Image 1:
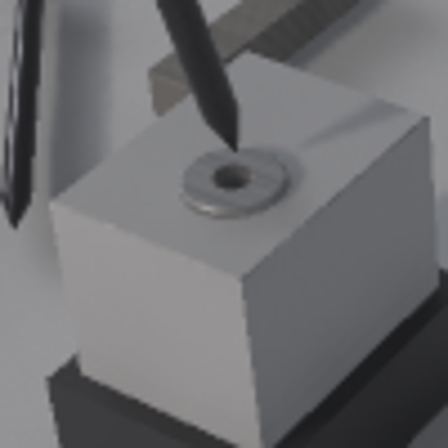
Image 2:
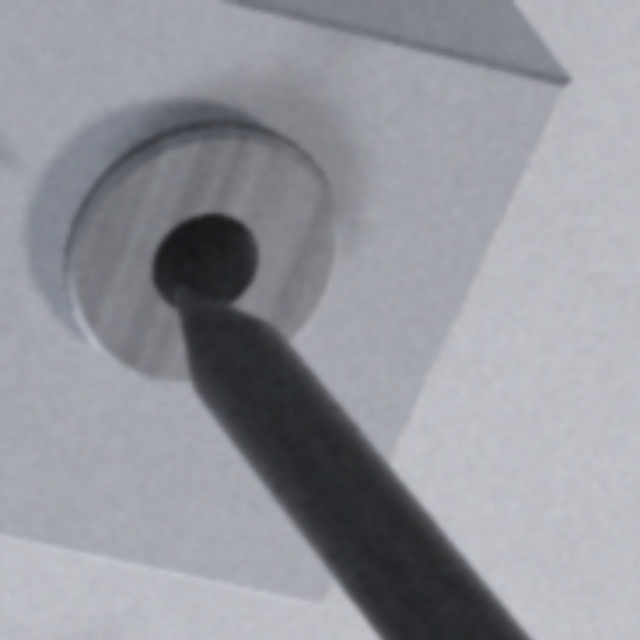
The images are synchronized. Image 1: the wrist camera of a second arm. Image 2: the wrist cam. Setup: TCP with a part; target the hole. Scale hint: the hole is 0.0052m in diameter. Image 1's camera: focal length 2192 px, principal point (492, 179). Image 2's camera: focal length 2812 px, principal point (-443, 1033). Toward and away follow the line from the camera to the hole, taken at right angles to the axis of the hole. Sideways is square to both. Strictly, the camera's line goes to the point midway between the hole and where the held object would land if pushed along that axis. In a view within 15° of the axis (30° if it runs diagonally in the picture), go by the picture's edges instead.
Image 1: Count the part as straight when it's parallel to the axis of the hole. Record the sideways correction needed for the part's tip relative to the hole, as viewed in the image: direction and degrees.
Left, 10°
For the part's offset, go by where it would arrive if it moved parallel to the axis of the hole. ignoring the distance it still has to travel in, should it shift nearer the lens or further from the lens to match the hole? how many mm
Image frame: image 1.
nearer the lens, 1.5 mm
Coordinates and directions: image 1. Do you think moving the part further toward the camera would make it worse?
No
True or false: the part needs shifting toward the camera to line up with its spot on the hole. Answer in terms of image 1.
True
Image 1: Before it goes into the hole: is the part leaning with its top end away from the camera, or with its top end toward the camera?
toward
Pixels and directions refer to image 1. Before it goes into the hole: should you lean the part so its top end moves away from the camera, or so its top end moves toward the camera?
away
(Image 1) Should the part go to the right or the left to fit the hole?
It should go to the left.
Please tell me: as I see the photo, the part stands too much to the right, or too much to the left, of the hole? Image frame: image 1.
Too much to the right
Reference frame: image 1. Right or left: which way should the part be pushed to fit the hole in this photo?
It should be pushed to the left.
